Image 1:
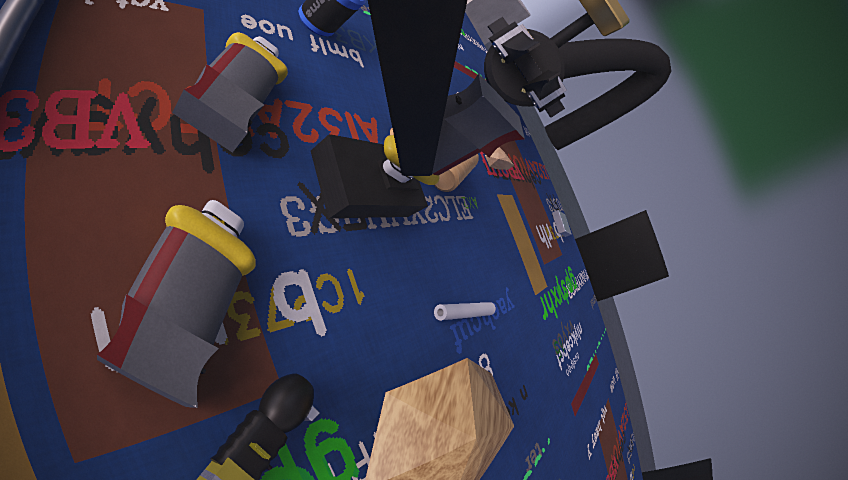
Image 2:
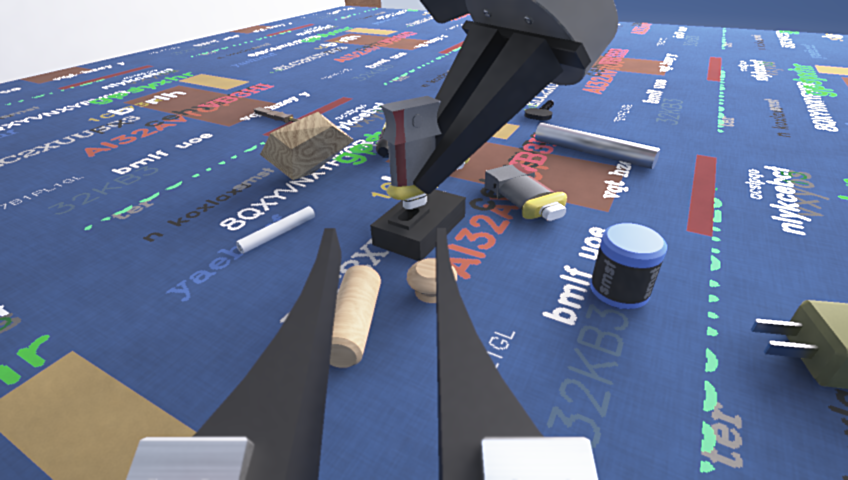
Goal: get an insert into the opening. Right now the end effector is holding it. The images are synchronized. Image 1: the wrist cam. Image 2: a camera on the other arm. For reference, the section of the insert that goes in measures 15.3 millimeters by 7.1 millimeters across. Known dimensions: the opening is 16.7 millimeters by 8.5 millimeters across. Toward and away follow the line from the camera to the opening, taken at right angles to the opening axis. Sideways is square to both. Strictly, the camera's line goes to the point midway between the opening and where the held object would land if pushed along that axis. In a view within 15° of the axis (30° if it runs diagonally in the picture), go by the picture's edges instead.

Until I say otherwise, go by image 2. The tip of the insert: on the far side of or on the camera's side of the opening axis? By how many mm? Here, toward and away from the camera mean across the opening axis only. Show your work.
Image 2: tip at (414, 204), opening at (408, 214)
Image 1: tip at (394, 172), opening at (401, 174)
Let g be the gap along the axis, d the offset away from image 2's camera, and s the offset to the right in image 2
s ≈ 3.8 mm
In image 2 it looks 5.6 mm out along the axis: 0.85 g + 0.52 d = 5.6
In image 1 it looks -2.2 mm out along the axis: 0.84 g - 0.53 d - 0.09 s = -2.2
Solving: g = 2.3 mm, d = 7.1 mm
Answer: far side, 7.1 mm

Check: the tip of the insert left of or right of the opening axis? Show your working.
Tip at (414, 204), opening at (408, 214)
Gap along the axis ≈ 2.3 mm
Pushed straight in, it lands at (414, 207)
Its miss has a component of 6.3 px right
Scale that way ≈ 1.65 px/mm
Offset = 6.3 / 1.65 = 3.8 mm
Answer: right

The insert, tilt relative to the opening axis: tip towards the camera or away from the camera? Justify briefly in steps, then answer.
If it were straight, the insert would be seen about 60° from end-on
It's seen about 62° from end-on
Its tail end leans 62 - 60 = 2° away from the camera, so its tip points towards the camera
Answer: towards

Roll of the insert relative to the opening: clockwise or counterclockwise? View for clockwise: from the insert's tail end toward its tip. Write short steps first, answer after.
Across its tip, its midline runs from (404, 207) to (424, 201)
Matched to the opening, that would run from (408, 209) to (420, 199)
So it's rolled about 27° clockwise
Answer: clockwise
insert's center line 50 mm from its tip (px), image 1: (479, 120)
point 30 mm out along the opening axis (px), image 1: (448, 145)
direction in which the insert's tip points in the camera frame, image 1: [-0.73, 0.33, 0.60]
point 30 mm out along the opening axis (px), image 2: (406, 168)
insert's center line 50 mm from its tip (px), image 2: (411, 124)
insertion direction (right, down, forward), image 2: [0.02, 0.82, 0.57]
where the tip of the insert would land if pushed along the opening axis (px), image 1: (391, 174)
